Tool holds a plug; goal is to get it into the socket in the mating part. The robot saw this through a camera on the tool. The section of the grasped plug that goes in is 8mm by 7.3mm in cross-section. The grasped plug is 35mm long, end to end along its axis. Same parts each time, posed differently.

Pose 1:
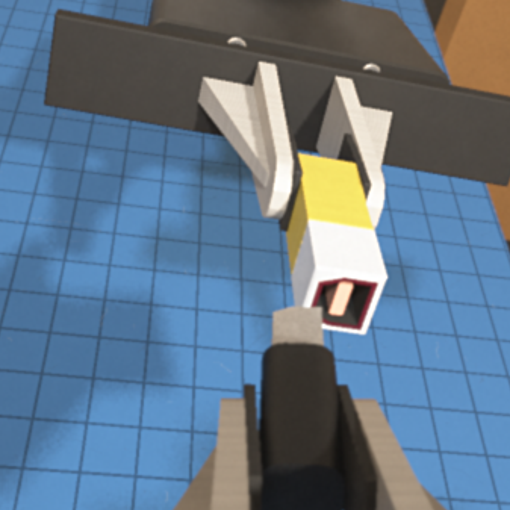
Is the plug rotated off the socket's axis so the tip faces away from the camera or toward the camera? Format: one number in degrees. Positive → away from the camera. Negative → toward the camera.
6
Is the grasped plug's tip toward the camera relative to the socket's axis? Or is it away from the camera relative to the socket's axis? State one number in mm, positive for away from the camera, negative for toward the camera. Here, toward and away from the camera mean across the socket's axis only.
-1.9
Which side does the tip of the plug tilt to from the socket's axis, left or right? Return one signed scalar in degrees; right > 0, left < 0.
3
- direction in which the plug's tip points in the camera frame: [0.02, -0.43, 0.90]

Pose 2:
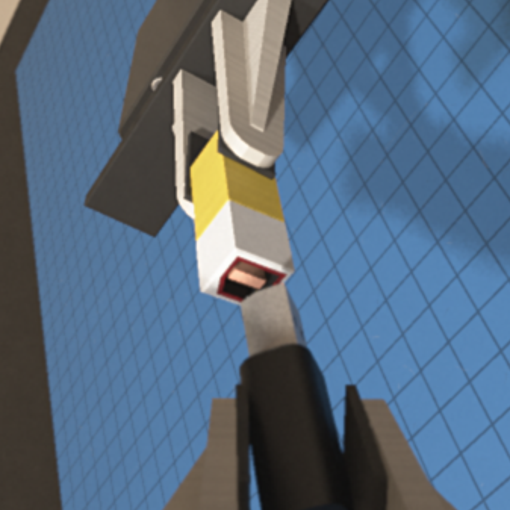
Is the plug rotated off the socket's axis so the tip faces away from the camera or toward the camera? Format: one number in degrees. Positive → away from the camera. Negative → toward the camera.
-5
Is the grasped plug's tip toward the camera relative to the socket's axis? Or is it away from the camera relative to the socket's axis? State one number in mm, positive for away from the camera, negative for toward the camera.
-13.1
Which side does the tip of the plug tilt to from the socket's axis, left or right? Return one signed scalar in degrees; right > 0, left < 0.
-1
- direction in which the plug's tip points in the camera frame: [-0.15, -0.67, 0.73]
